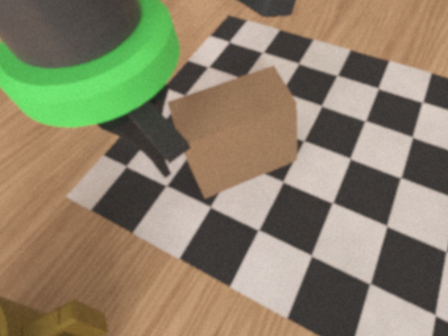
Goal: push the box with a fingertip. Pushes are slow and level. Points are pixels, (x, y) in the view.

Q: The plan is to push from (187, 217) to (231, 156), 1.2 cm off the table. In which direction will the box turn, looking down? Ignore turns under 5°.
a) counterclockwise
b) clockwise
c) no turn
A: b
